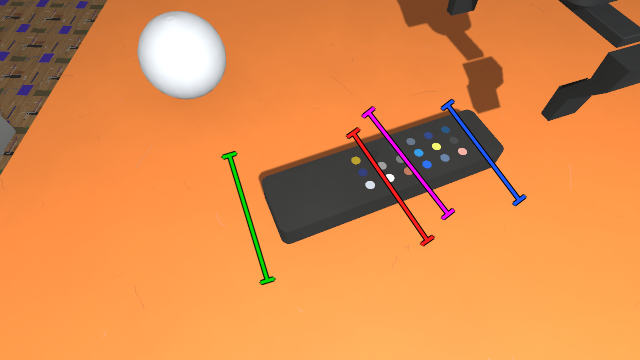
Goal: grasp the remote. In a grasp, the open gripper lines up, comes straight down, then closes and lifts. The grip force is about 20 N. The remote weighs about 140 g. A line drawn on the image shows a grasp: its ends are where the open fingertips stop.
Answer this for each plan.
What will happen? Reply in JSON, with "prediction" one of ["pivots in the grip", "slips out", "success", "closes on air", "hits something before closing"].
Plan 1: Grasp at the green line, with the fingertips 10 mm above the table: {"prediction": "closes on air"}
